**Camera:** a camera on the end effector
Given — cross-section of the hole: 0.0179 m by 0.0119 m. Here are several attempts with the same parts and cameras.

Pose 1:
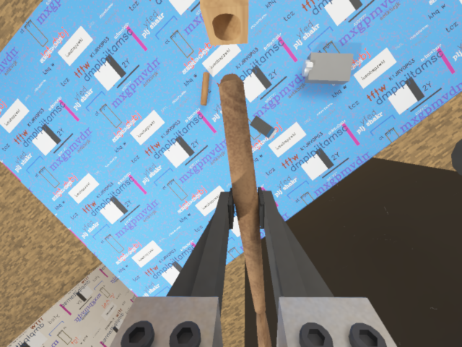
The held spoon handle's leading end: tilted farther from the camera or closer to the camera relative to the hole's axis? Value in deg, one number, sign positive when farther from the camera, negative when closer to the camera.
0.6

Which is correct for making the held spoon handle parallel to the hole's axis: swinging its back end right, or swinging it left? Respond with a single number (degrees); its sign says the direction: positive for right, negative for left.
-5.9

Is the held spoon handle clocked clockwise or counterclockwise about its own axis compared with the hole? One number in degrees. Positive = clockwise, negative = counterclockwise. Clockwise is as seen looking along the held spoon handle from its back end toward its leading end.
0.0

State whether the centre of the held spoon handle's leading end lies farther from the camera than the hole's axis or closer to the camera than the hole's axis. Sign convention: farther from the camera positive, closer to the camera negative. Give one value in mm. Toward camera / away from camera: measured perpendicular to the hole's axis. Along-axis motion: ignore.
-1.7

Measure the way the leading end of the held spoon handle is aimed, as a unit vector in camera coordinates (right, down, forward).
[-0.13, -0.99, -0.05]

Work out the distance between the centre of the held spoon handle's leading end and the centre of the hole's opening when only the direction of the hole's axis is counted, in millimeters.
22.0 mm

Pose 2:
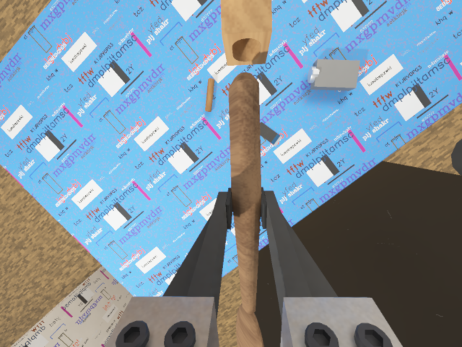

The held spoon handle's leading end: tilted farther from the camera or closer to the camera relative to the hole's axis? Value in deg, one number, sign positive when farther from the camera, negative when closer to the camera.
0.0

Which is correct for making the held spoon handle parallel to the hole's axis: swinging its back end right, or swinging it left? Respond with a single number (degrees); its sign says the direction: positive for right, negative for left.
0.0

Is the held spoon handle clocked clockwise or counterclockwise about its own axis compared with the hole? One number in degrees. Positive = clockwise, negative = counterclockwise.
26.7

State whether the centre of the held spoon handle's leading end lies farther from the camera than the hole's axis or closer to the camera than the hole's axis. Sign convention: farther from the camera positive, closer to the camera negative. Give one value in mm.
0.9

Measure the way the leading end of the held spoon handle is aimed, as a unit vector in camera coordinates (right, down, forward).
[-0.03, -1.00, -0.06]

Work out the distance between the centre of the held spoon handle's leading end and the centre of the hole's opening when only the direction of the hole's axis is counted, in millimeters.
10.3 mm

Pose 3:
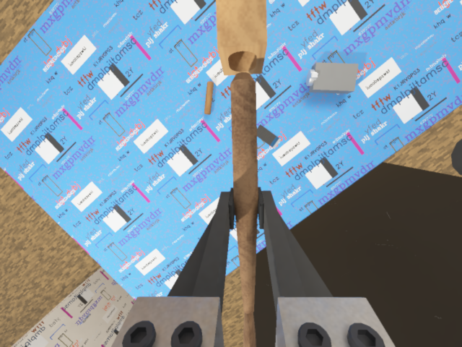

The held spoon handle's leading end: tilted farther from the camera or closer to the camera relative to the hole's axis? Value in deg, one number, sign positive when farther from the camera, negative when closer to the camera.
0.0

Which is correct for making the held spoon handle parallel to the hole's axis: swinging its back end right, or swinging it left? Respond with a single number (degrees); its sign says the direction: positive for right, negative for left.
0.0

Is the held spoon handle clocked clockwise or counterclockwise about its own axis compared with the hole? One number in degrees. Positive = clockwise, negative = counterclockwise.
0.0

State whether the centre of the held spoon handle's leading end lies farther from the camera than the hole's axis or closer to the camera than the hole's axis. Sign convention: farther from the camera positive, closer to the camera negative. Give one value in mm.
0.0

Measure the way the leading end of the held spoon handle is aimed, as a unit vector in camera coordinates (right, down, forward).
[-0.03, -1.00, -0.06]

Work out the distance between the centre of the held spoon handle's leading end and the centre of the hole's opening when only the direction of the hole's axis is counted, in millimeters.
6.2 mm

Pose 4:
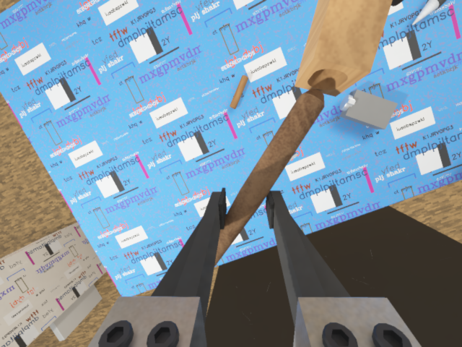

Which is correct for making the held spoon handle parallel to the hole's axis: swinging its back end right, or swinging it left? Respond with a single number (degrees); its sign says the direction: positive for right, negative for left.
16.9

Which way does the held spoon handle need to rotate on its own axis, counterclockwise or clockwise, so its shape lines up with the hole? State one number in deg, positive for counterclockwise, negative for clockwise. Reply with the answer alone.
-0.5

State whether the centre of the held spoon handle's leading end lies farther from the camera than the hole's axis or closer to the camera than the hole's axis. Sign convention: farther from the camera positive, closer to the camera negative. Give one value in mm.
8.8

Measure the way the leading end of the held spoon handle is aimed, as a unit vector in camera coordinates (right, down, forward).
[0.53, -0.84, -0.09]

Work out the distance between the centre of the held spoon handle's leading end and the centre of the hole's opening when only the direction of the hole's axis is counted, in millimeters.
2.5 mm

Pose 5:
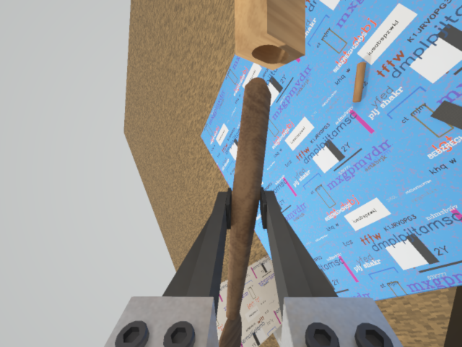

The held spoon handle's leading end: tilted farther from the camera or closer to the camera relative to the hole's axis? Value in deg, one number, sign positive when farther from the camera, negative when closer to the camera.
7.4

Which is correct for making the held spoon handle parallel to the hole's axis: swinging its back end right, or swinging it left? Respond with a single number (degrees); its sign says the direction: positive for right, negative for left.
6.7

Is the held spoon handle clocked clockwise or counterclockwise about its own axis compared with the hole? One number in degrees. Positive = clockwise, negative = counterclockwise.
27.5

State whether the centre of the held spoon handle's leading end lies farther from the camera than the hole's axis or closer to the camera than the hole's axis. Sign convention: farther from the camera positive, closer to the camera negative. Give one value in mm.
4.2

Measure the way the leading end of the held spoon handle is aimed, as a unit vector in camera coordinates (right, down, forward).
[0.12, -0.99, 0.06]

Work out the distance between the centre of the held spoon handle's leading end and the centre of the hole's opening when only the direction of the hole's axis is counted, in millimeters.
10.0 mm

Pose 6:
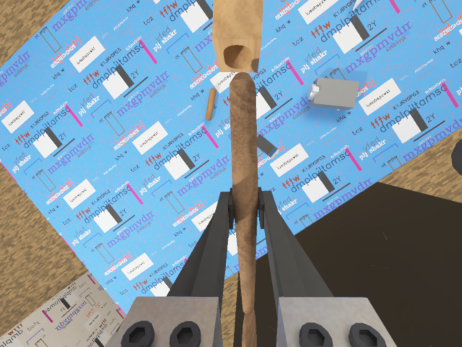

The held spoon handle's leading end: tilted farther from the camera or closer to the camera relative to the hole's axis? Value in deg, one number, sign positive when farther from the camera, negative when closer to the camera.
-3.3

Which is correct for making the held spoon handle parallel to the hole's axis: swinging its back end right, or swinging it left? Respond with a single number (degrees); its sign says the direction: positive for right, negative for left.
-4.1

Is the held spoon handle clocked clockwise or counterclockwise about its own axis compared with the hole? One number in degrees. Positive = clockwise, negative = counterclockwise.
-8.3

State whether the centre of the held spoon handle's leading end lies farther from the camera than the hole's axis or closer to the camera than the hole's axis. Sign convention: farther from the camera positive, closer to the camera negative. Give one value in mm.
0.6

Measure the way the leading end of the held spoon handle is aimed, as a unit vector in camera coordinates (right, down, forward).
[-0.03, -1.00, -0.06]

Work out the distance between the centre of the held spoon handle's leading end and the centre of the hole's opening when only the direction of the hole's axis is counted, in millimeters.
7.8 mm

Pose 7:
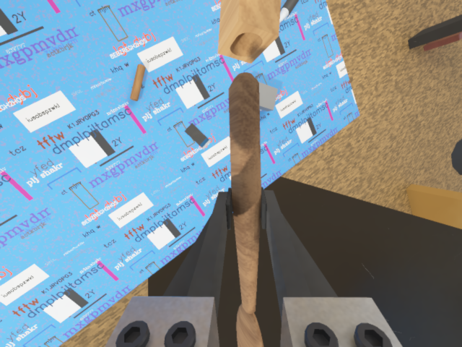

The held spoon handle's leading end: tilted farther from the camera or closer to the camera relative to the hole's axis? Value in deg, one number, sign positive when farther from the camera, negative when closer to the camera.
-2.7

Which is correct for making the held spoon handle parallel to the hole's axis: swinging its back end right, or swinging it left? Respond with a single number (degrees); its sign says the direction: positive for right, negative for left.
-5.1

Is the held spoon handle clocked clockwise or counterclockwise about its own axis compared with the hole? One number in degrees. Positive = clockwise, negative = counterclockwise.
-0.1

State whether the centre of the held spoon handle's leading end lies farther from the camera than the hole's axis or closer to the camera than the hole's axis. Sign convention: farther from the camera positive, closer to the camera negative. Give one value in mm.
-4.2

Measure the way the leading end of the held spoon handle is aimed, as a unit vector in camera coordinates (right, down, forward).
[-0.03, -1.00, -0.06]

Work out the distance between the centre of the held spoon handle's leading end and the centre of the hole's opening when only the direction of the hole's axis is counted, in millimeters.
16.1 mm

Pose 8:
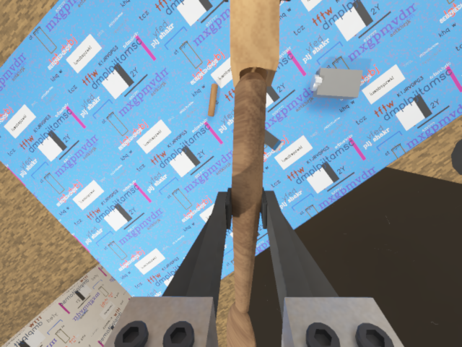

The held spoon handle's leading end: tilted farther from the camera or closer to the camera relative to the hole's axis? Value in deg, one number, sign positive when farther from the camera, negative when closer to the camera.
-0.2

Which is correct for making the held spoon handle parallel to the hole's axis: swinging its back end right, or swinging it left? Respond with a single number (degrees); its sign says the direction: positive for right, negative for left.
2.1

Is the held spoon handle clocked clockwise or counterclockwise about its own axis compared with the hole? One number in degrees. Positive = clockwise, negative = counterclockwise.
30.2

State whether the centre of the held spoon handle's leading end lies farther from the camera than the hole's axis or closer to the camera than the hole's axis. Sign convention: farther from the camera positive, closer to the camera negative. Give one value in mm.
-1.8

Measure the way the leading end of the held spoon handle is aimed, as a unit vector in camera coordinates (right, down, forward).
[0.03, -1.00, -0.07]

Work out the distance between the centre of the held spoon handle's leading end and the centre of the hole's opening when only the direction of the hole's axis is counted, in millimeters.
0.9 mm
